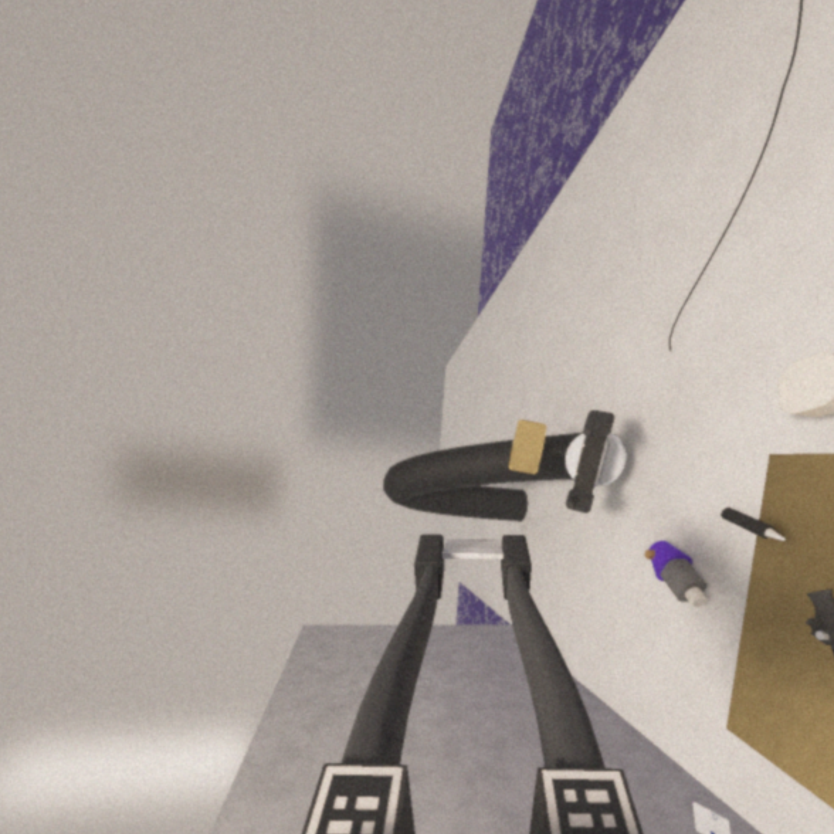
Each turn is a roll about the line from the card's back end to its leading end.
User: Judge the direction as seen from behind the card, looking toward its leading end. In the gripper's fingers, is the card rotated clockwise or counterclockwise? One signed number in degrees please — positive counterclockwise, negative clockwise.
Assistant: 0
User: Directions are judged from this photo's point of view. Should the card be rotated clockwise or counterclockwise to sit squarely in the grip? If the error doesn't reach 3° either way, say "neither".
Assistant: neither
